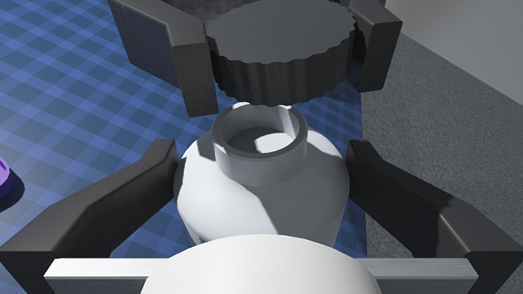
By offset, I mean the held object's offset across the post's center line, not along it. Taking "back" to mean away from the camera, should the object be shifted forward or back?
forward
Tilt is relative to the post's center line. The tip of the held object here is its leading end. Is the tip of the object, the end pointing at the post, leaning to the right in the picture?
Yes
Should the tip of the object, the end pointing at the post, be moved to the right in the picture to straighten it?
No
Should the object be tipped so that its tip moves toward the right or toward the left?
Its tip should move toward the left.
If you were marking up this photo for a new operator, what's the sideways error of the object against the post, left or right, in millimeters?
Right, 7.6 mm
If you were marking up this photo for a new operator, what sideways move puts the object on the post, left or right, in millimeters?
Left, 7.6 mm
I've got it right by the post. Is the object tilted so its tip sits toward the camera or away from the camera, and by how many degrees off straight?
Tip away from the camera, 3°
